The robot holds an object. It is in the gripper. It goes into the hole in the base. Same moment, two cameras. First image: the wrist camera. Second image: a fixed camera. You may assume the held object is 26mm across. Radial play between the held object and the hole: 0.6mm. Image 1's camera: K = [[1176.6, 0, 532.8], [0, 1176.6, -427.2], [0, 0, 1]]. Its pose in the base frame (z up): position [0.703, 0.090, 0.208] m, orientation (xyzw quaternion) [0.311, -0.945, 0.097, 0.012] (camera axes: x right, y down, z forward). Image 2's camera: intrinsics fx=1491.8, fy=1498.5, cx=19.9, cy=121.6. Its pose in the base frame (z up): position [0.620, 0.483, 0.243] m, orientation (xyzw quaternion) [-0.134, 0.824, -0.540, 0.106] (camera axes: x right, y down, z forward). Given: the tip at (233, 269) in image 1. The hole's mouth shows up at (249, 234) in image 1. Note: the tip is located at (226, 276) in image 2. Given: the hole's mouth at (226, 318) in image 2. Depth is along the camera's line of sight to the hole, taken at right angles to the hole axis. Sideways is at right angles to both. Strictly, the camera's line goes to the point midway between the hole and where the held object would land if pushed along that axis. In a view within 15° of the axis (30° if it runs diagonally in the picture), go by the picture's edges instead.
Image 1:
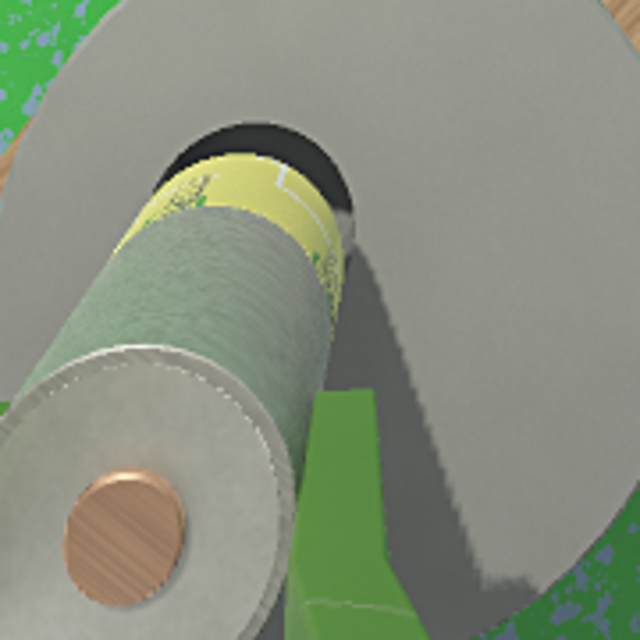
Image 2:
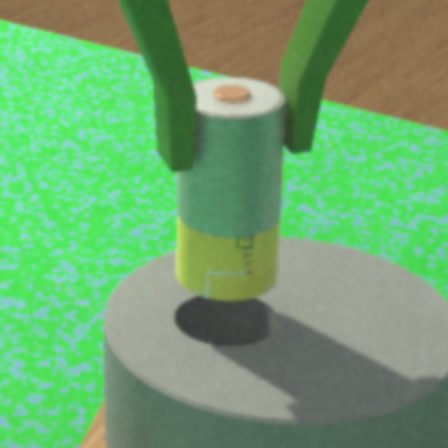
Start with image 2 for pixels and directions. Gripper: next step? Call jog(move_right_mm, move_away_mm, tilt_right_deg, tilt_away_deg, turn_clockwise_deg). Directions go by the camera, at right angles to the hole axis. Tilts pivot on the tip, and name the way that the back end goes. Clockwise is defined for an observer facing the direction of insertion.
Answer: jog(0.1, -0.3, 0, 0, 0)
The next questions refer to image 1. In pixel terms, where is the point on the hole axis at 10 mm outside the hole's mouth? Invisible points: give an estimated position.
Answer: (236, 265)
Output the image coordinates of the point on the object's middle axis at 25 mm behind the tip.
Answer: (191, 372)
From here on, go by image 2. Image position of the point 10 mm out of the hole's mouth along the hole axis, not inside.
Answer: (227, 284)
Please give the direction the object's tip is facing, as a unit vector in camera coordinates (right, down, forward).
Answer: [0.03, 0.92, 0.40]
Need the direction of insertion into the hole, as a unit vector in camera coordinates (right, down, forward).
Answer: [0.03, 0.92, 0.40]
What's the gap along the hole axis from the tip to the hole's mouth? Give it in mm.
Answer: 12.3 mm
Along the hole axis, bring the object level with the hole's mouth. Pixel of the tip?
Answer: (225, 317)
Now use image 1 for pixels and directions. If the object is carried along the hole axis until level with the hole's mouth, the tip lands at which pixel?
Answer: (249, 231)
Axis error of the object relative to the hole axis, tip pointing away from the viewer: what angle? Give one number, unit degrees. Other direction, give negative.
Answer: 0
